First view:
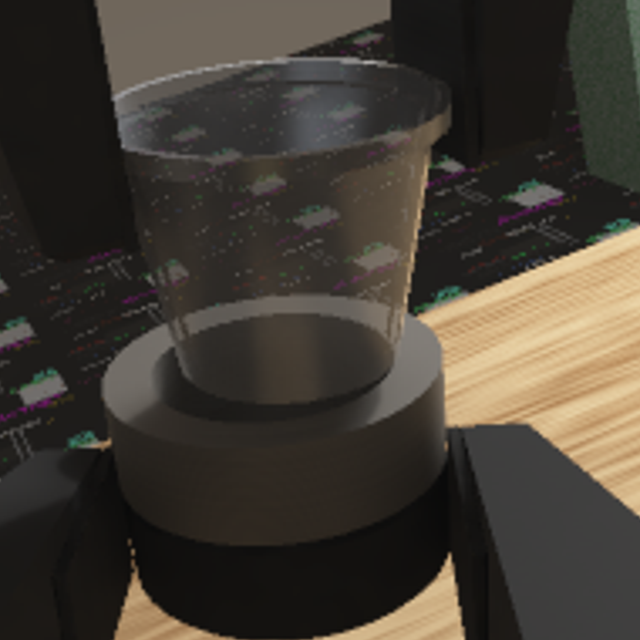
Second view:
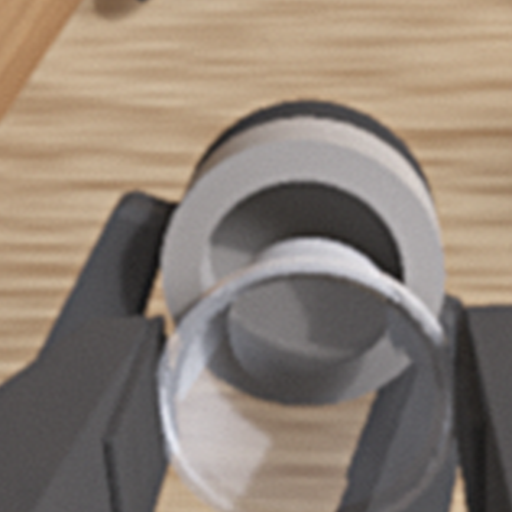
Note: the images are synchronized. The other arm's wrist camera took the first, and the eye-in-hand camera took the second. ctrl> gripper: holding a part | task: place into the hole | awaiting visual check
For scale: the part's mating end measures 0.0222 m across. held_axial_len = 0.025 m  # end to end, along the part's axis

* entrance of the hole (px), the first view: (271, 364)
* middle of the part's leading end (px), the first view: (289, 354)
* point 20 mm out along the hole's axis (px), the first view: (250, 180)
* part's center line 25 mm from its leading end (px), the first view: (270, 107)
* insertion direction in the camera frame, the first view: [0.09, 0.84, 0.54]
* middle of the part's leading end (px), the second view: (308, 323)
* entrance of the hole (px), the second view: (303, 279)
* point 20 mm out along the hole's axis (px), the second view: (296, 338)
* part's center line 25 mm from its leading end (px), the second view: (307, 405)
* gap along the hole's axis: 3 mm
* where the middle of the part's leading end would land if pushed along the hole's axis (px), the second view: (308, 314)
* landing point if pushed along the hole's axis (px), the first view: (292, 380)
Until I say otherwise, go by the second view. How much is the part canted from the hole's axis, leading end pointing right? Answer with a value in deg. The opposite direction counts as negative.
-2
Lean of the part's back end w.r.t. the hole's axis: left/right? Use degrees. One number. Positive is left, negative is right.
-2
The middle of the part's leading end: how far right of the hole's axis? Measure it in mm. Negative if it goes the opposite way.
1
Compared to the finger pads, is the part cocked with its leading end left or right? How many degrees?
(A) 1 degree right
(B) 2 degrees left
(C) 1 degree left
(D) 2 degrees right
B
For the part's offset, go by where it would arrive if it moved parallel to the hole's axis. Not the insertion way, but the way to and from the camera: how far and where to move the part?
5 mm closer to the camera
